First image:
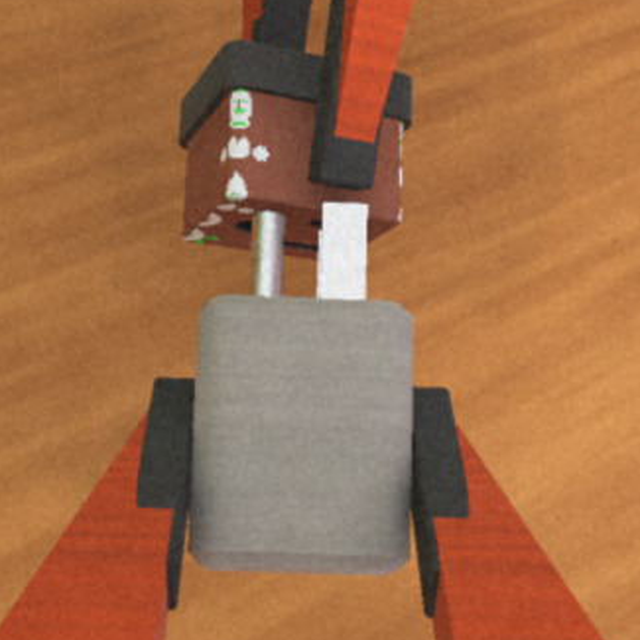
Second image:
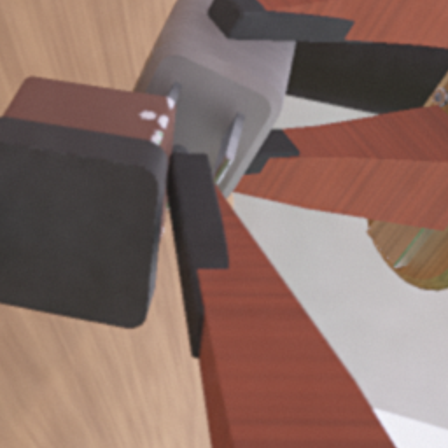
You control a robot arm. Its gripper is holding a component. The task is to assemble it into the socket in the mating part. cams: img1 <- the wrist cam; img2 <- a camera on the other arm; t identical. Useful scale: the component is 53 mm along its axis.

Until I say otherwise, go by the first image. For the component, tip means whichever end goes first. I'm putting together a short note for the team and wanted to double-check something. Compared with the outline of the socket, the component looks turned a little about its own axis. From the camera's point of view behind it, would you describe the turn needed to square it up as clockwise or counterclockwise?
Clockwise
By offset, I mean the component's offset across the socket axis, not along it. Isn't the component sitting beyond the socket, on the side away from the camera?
No
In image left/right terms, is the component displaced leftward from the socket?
No
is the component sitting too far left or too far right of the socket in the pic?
too far right
